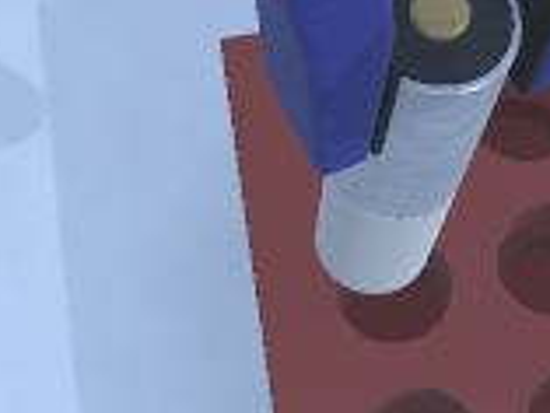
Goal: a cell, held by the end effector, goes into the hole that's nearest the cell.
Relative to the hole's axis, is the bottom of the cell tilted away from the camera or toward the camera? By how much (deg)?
toward, 4°
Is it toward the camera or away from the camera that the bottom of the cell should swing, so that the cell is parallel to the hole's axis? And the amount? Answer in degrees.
away, 4°
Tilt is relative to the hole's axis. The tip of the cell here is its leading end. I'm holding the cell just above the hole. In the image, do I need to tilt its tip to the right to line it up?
Yes
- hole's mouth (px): (393, 285)
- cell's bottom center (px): (372, 240)
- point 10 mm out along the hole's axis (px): (391, 266)
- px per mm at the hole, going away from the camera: 6.6
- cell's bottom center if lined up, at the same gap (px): (389, 234)
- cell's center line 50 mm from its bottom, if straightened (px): (351, 58)
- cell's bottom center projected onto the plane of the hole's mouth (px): (378, 291)
